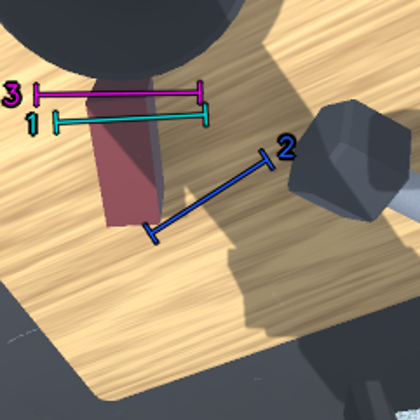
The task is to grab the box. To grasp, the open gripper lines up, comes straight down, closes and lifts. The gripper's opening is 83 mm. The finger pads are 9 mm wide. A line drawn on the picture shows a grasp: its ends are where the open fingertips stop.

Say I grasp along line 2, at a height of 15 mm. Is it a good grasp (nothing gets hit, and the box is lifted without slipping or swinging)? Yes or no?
No
